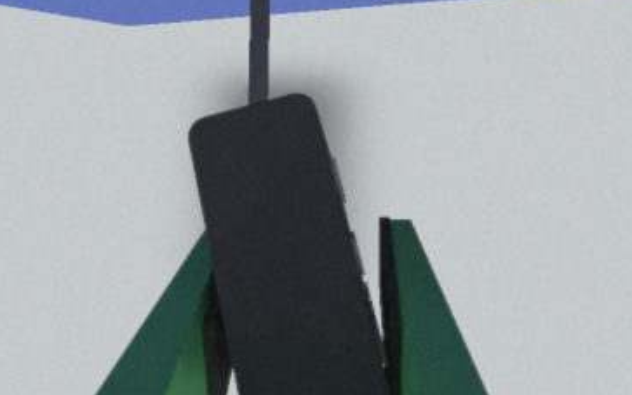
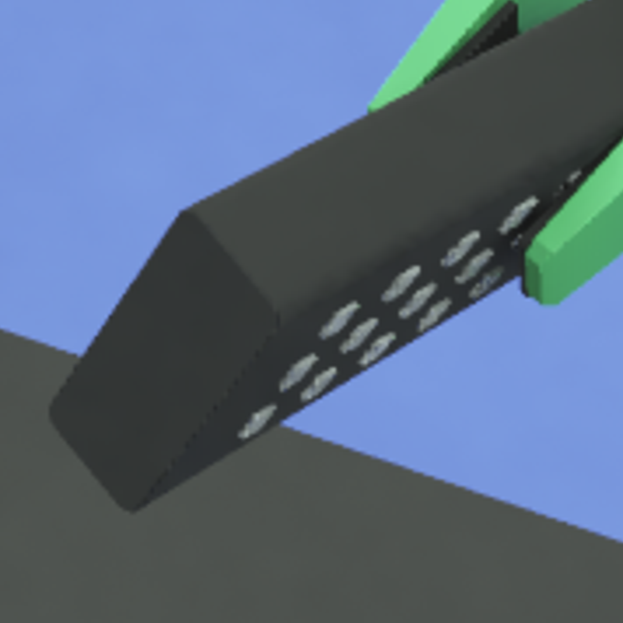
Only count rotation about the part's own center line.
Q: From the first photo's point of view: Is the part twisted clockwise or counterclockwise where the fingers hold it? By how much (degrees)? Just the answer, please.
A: 14° counterclockwise
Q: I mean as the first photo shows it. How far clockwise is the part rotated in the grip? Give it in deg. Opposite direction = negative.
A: -14
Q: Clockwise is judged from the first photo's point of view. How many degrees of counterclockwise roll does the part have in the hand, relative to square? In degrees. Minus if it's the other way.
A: 14
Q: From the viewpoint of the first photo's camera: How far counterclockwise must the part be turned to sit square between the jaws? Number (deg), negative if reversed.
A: -14
